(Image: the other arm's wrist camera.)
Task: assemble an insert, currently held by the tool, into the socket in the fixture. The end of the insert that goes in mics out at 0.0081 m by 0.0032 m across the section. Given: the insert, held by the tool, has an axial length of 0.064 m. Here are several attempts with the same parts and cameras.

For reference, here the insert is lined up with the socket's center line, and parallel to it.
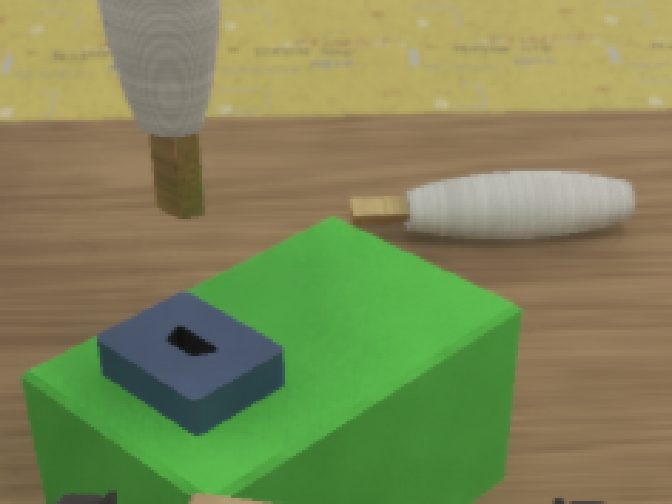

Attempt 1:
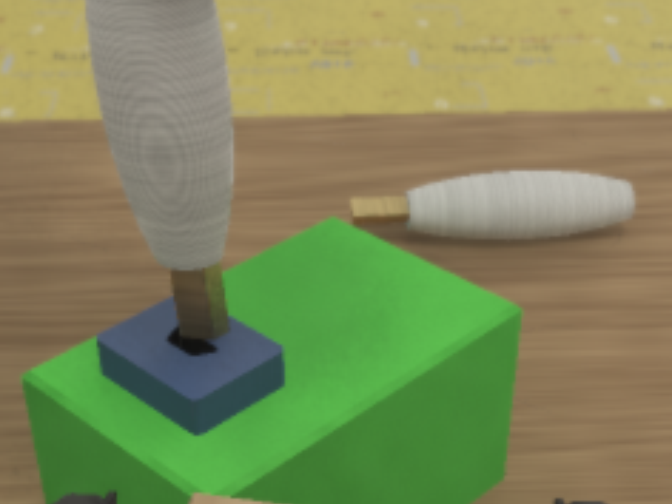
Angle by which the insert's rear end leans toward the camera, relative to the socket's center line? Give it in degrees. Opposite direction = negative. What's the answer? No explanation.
-4
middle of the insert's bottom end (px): (201, 333)
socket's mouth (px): (189, 342)
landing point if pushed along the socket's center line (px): (201, 336)

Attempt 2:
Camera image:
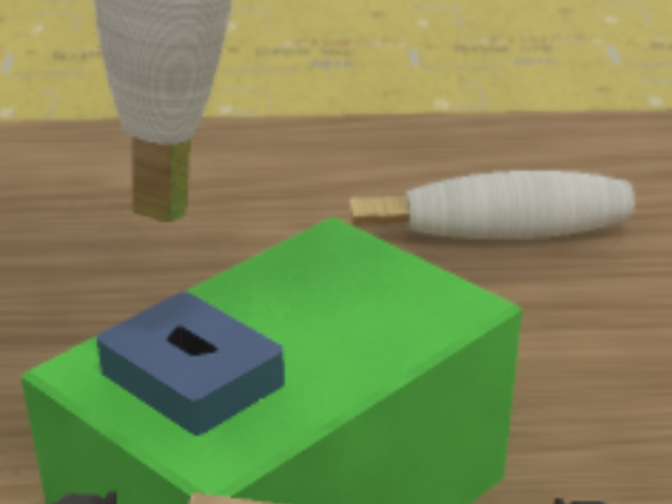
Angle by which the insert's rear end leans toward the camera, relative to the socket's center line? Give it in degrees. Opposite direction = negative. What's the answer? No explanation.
+3
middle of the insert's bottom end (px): (155, 212)
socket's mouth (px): (189, 342)
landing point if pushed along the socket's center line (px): (168, 342)

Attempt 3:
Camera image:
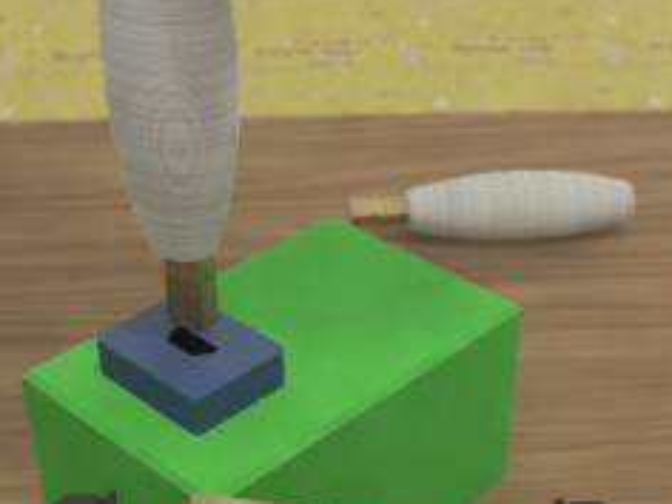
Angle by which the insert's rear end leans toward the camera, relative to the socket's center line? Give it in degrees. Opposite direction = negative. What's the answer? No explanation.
0
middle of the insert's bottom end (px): (189, 322)
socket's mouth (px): (189, 342)
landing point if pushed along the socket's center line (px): (191, 336)

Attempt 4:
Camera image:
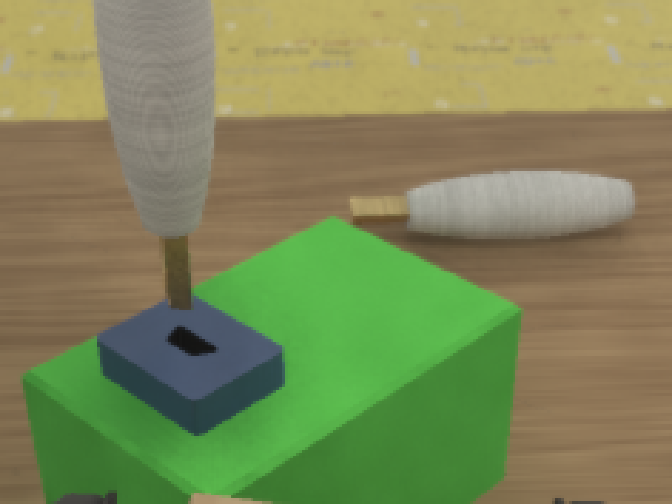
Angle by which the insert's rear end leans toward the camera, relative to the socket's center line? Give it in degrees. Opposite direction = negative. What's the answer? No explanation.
0
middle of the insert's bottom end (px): (178, 297)
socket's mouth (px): (189, 342)
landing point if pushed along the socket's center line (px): (181, 332)

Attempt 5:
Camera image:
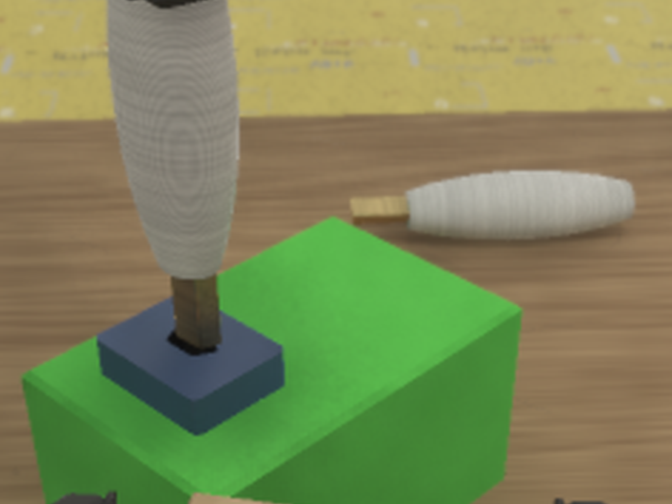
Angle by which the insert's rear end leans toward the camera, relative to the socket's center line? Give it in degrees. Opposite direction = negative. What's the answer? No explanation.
0
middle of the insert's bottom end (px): (195, 337)
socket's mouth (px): (189, 342)
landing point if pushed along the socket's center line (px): (195, 338)

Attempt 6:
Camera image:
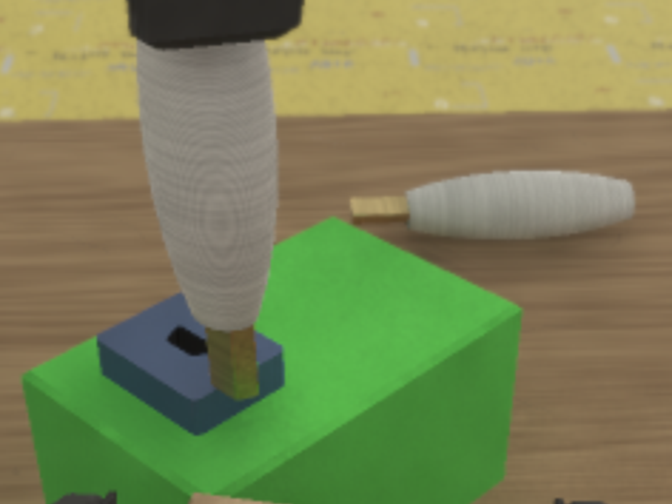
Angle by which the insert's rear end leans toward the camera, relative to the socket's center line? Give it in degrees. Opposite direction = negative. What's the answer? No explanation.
+1
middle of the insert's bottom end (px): (231, 388)
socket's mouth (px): (189, 342)
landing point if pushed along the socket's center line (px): (232, 390)

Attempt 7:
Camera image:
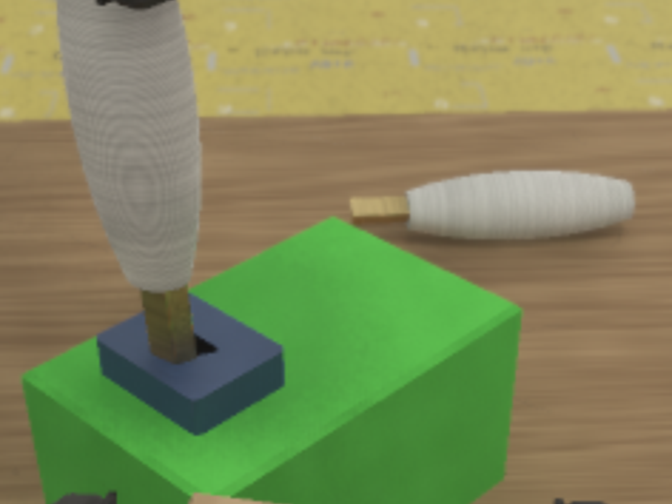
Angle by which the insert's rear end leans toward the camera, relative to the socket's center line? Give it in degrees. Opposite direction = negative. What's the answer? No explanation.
-4
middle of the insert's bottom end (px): (170, 354)
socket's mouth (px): (189, 342)
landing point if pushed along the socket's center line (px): (171, 357)
